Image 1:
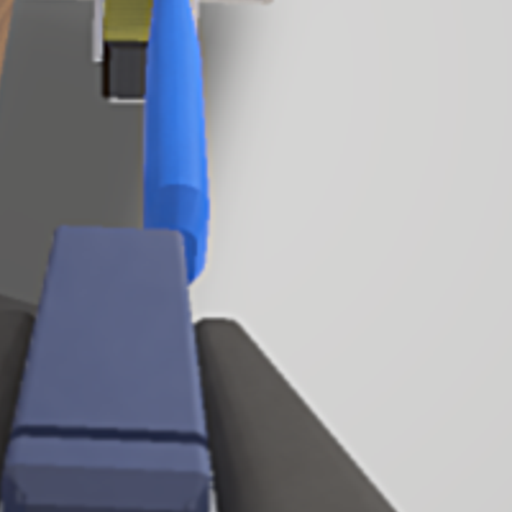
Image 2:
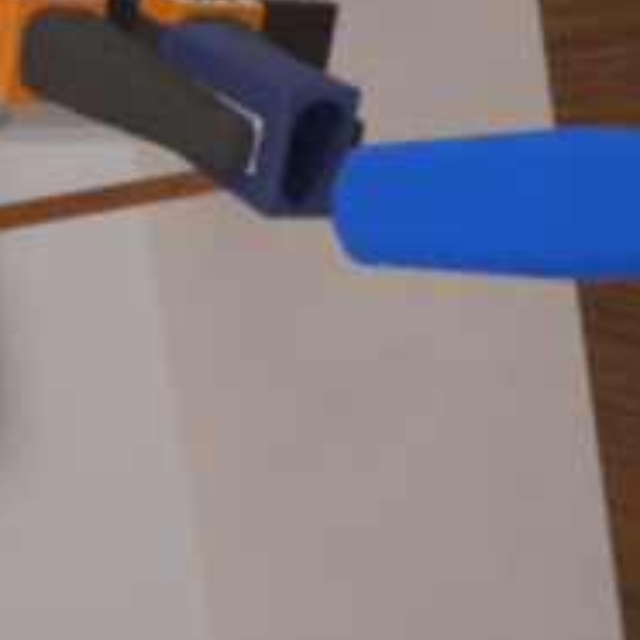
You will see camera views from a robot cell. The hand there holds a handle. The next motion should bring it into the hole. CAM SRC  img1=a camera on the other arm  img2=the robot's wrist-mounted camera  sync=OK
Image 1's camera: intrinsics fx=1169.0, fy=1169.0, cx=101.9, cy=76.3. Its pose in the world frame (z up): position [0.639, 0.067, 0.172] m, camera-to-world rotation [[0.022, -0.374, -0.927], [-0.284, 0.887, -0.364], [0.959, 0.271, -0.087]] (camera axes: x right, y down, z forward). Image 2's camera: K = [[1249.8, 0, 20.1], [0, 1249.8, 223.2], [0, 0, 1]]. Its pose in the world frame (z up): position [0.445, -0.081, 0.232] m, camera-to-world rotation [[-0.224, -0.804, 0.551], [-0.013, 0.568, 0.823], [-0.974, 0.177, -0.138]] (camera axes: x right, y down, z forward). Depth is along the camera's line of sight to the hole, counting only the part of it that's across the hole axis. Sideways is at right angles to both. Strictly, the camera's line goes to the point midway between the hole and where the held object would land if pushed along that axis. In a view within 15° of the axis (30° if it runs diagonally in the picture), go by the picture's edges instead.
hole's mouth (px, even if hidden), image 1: [115, 324]
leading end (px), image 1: [176, 260]
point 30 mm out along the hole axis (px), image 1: [119, 218]
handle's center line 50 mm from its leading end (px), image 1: [171, 30]
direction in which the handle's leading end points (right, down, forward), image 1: [-0.04, 0.51, -0.86]
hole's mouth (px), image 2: [313, 154]
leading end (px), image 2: [347, 205]
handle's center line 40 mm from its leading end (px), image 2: [607, 203]
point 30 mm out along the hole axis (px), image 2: [452, 236]
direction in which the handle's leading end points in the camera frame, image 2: [-0.32, -0.01, 0.95]
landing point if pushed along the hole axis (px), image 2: [272, 158]
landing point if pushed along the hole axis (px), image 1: [183, 332]
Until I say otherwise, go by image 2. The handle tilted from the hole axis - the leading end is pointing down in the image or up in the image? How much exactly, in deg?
down, 18 deg
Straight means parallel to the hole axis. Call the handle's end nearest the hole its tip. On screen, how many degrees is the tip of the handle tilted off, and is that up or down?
18°, down
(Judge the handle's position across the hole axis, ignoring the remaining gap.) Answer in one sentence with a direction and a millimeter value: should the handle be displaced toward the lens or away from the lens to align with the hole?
It should be displaced 5.2 mm away from the lens.
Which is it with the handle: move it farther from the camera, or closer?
Move it farther from the camera, 5.2 mm.
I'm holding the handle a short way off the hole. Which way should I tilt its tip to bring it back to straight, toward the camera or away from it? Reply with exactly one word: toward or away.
toward
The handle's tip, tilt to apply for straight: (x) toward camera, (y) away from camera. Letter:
x
